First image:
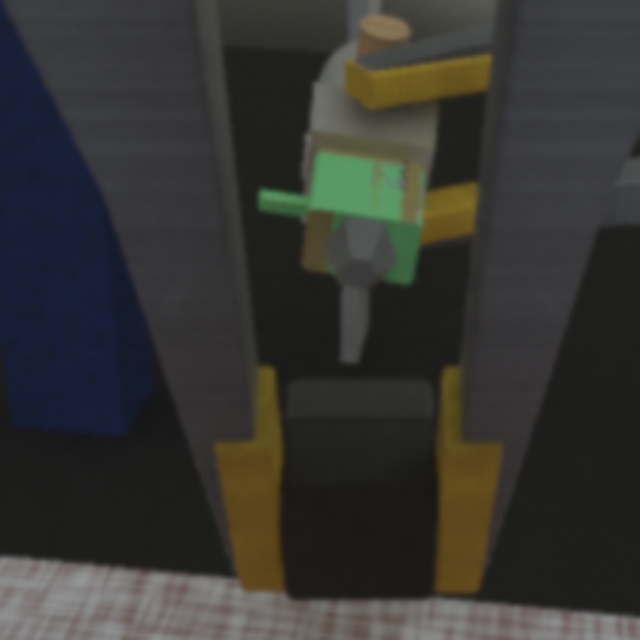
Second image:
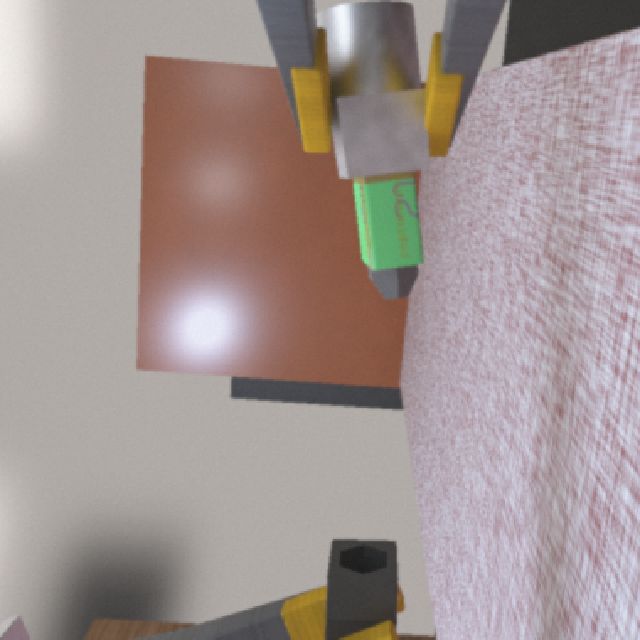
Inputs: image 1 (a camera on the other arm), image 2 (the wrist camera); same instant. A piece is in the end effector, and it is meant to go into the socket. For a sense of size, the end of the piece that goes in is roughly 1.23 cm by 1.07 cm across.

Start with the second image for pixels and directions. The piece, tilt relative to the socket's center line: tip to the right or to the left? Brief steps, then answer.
Tip at (395, 296)
50 mm back along its center line: (371, 76)
If it were straight, that would be at (403, 77)
The difference has a component of 32.7 px to the left
At about 4.46 px/mm, that's 32.7 / 4.46 = 7.3 mm
Its rear end leans asin(7.3 / 50) = 8° that way, so its tip points to the right
Answer: Right
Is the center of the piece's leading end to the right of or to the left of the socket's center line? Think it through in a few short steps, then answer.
Tip at (395, 296), socket at (363, 558)
Gap along the axis ≈ 62.7 mm
Pushed straight in, it lands at (386, 558)
Its miss has a component of 22.7 px to the right
Scale that way ≈ 4.23 px/mm
Offset = 22.7 / 4.23 = 5.4 mm
Answer: Right
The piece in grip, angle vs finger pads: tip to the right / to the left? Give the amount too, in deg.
Right, 8°
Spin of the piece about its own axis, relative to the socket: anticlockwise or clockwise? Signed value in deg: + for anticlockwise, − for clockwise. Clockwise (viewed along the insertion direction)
8
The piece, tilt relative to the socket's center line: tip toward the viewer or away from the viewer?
Away
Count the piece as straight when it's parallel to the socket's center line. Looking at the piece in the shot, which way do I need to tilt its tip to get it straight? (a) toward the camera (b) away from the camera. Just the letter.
a
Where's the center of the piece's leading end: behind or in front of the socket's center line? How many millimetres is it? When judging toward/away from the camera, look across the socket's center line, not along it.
Behind, 0.5 mm
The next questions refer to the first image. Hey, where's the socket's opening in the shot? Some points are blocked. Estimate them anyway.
(360, 437)
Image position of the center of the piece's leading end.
(358, 273)
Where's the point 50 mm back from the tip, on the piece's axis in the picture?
(371, 129)
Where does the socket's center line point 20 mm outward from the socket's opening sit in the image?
(360, 364)
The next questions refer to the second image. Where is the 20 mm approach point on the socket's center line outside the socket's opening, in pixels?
(366, 476)
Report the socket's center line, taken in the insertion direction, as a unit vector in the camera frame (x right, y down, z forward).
[-0.04, 1.00, 0.07]
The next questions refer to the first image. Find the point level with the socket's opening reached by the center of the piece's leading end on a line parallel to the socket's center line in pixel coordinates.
(356, 474)
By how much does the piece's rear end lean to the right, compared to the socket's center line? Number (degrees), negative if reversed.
2
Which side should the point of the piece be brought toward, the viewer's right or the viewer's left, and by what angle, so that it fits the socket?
The viewer's right, 2°
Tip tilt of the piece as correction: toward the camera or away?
As correction, the tip should be tilted 9° toward the camera.
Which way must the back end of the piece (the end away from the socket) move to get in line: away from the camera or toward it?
Away from the camera
